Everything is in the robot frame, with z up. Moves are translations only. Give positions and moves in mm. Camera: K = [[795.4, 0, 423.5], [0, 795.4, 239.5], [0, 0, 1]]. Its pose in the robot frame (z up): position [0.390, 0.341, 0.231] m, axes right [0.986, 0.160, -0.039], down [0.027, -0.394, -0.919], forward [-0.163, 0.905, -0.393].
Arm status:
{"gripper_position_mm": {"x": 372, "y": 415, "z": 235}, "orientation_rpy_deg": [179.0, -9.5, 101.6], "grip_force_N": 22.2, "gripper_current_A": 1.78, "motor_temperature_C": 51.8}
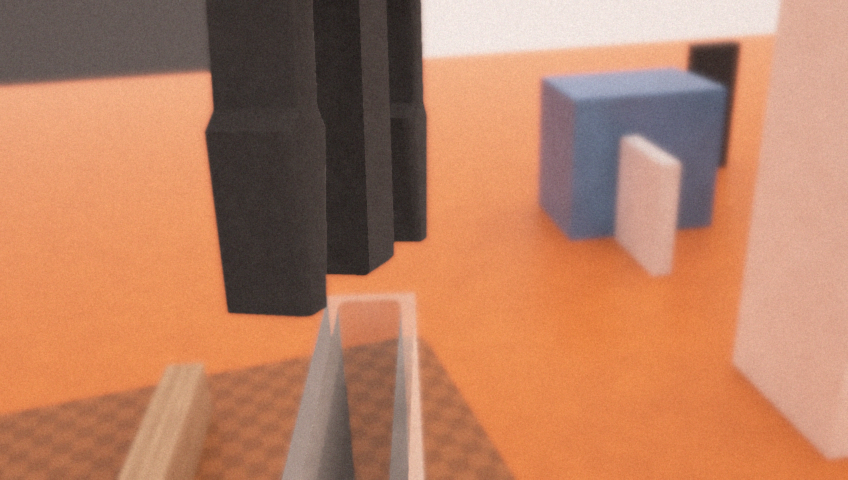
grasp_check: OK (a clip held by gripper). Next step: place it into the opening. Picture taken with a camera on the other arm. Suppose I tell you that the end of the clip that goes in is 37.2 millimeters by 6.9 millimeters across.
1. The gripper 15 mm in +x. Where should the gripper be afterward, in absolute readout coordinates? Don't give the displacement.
{"x": 387, "y": 415, "z": 235}

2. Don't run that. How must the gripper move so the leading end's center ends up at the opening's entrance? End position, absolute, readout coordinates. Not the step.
{"x": 372, "y": 415, "z": 222}
